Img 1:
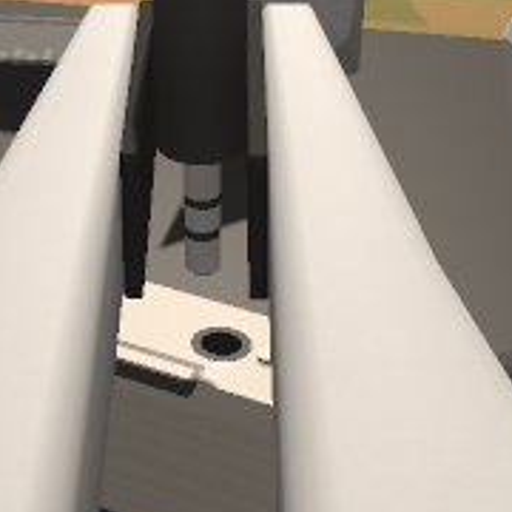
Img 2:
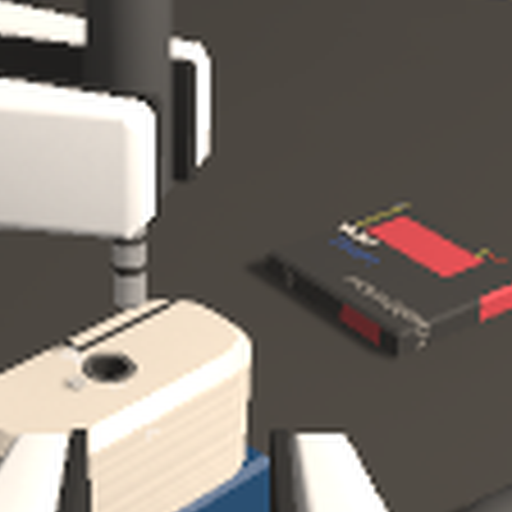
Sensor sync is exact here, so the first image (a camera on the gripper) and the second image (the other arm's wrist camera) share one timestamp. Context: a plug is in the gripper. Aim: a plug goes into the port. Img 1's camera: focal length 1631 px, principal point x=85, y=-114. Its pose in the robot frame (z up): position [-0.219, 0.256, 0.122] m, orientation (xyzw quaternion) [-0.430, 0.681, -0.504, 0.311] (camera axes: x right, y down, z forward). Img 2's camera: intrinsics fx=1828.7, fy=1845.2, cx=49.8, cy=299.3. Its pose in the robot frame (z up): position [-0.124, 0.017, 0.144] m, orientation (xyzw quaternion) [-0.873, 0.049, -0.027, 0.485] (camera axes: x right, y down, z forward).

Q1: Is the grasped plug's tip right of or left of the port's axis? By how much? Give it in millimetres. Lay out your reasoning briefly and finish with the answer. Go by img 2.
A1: Tip at x=129, y=303, port at x=108, y=367
Gap along the axis ≈ 7.4 mm
Pushed straight in, it lands at x=127, y=360
Its miss has a component of 18.9 px right
Scale that way ≈ 9.07 px/mm
Offset = 18.9 / 9.07 = 2.1 mm
Answer: right, 2.1 mm
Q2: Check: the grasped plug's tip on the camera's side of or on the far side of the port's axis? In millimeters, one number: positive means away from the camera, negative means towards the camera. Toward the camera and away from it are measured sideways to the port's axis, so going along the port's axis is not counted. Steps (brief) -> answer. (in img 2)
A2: Img 2: tip at x=129, y=303, port at x=108, y=367
Img 1: tip at x=203, y=269, port at x=221, y=344
Let g be the gap along the axis, d the offset away from img 2's camera, and s the offset to the right in img 2
s ≈ 2.1 mm
In img 2 it looks 6.9 mm out along the axis: 0.83 g + 0.56 d = 6.9
In img 1 it looks -2.1 mm across the axis (right is positive): -0.92 d - 0.39 s = -2.1
Solving: g = 7.4 mm, d = 1.4 mm
Answer: 1.4
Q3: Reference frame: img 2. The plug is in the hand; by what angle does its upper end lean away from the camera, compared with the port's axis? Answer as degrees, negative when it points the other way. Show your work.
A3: If it were straight, the plug would be seen about 58° from end-on
It's seen about 61° from end-on
Its upper end leans 61 - 58 = 3° away from the camera, so its tip points towards the camera
Answer: 3
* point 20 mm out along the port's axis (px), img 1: x=229, y=160
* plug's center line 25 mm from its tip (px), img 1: x=199, y=37
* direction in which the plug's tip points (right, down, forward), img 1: [0.04, 0.94, 0.34]
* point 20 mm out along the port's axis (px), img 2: x=112, y=206
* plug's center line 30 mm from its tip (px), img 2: x=128, y=40
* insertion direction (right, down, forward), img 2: [0.00, 0.85, 0.53]
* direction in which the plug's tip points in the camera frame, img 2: [0.02, 0.88, 0.48]
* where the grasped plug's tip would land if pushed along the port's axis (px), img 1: x=200, y=334
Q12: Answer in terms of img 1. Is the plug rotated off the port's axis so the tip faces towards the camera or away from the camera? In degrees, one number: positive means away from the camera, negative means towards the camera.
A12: 3
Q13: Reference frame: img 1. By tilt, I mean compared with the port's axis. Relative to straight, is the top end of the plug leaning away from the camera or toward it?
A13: It leans 3 degrees toward the camera.
